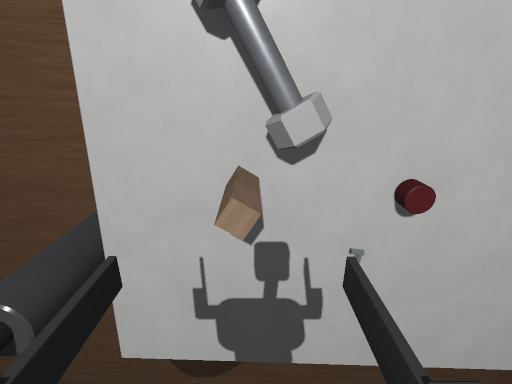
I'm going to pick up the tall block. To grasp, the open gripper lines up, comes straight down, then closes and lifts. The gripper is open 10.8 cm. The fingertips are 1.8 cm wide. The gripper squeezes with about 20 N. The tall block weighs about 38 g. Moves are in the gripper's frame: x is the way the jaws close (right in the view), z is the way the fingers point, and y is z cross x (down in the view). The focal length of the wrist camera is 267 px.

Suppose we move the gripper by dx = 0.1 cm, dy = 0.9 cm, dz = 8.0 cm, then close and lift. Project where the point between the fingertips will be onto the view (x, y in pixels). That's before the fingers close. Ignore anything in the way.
[241, 216]

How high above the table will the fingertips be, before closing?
8.8 cm

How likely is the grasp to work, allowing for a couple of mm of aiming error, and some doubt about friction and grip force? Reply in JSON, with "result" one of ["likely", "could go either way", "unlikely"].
{"result": "likely"}

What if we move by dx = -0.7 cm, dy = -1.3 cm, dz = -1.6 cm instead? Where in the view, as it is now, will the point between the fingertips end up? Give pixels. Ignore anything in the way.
[211, 269]

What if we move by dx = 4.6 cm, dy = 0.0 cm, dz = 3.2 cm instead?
[313, 237]
